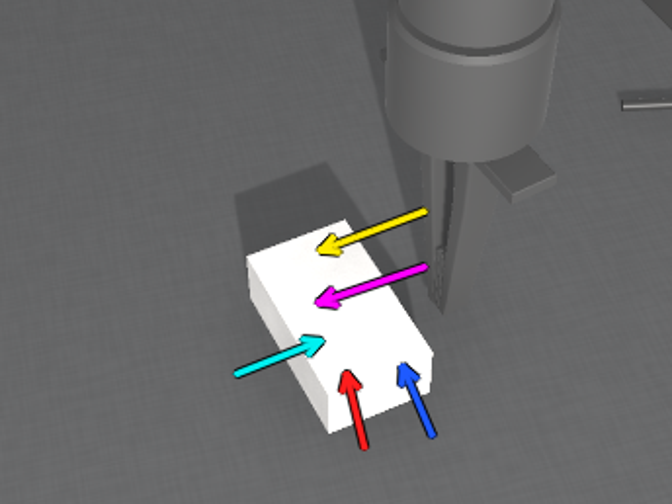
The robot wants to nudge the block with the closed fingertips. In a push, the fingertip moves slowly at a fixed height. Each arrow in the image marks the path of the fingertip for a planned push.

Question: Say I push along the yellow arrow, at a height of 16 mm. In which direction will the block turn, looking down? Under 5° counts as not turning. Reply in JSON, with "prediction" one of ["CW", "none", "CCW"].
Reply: {"prediction": "CCW"}
